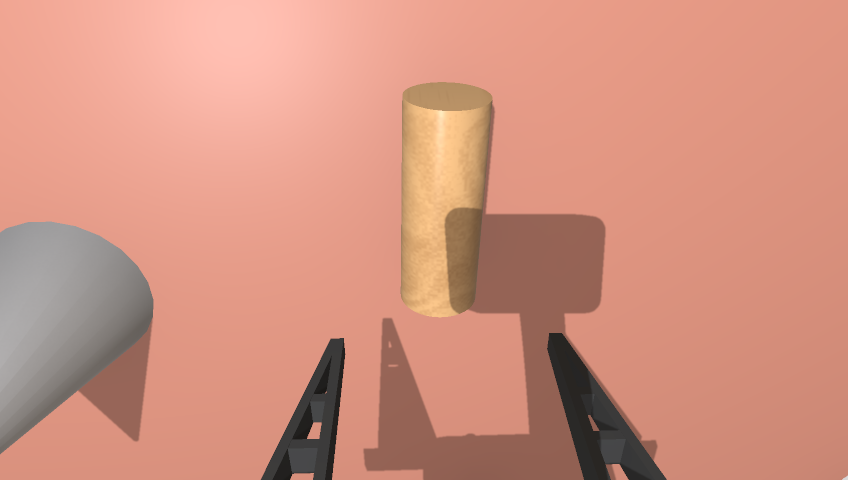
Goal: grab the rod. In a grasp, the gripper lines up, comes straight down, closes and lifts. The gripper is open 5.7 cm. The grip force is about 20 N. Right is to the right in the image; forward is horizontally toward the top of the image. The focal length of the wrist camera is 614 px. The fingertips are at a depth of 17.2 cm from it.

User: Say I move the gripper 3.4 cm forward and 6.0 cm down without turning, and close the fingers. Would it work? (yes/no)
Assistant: yes
